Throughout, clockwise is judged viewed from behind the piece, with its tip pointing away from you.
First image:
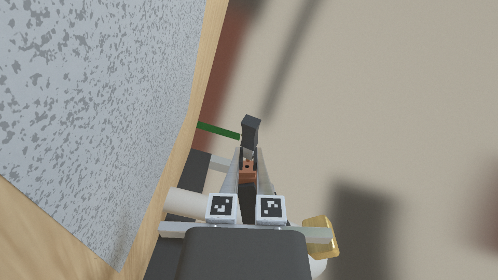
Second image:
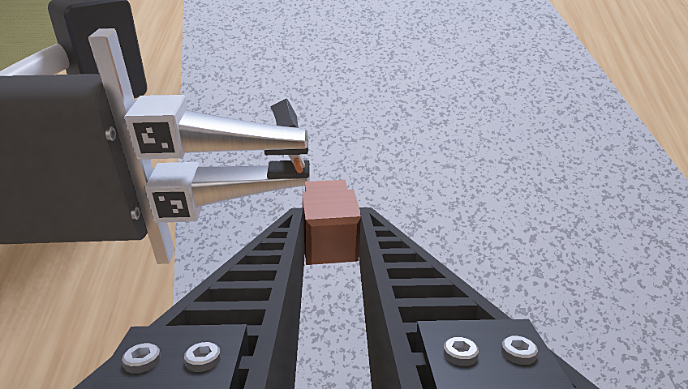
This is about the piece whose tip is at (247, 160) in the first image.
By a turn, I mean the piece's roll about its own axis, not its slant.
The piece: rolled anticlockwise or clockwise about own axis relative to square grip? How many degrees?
clockwise, 23°
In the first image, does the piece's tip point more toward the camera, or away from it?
away
